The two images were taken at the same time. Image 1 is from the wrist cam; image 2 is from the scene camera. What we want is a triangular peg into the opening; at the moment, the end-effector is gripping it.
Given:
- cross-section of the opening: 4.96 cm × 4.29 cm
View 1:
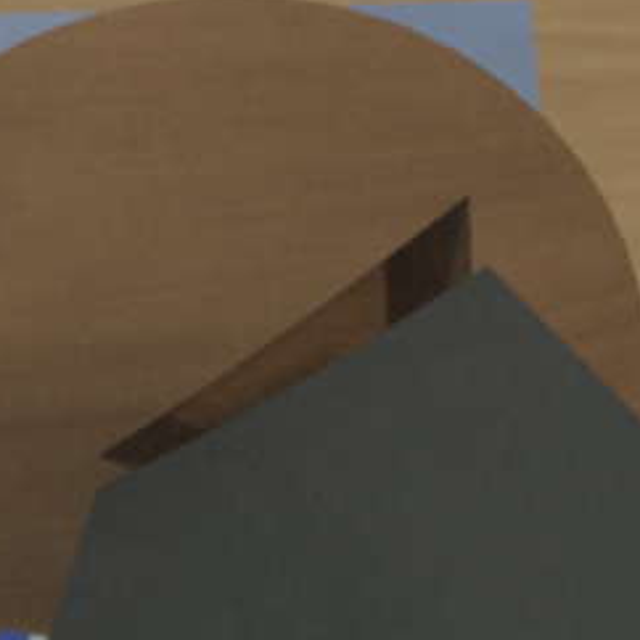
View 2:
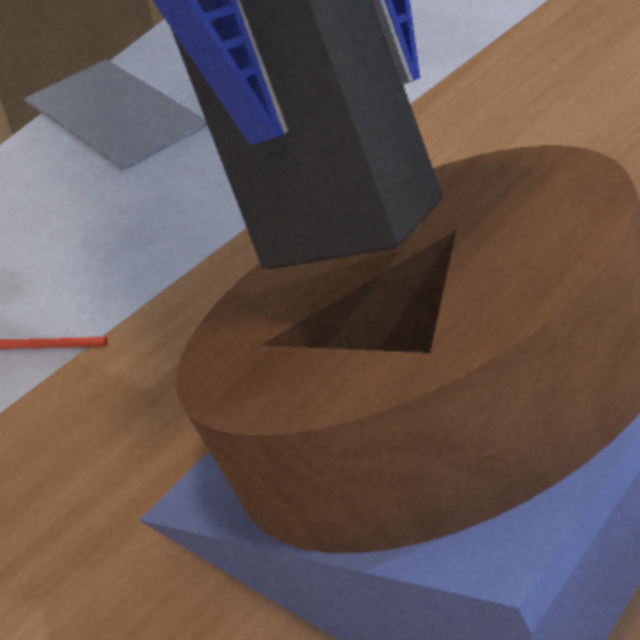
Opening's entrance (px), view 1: (358, 423)
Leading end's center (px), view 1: (354, 477)
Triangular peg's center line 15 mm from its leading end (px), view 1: (375, 566)
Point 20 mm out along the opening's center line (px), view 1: (434, 492)
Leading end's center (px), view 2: (368, 239)
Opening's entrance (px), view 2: (381, 306)
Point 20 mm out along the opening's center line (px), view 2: (339, 224)
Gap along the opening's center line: 13.1 mm
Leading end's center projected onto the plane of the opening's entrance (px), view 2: (394, 291)
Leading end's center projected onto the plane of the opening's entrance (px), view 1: (314, 432)
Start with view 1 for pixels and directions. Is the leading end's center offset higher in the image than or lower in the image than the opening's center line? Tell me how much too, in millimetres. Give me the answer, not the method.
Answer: Lower, 0.5 mm
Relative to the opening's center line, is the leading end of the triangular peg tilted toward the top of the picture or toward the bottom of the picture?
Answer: Up
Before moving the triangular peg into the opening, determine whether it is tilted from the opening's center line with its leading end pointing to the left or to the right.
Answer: Right
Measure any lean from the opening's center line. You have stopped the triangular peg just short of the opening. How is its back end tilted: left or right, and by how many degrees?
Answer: Left, 13°
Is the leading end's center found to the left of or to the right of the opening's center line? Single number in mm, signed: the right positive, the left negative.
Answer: -5.1
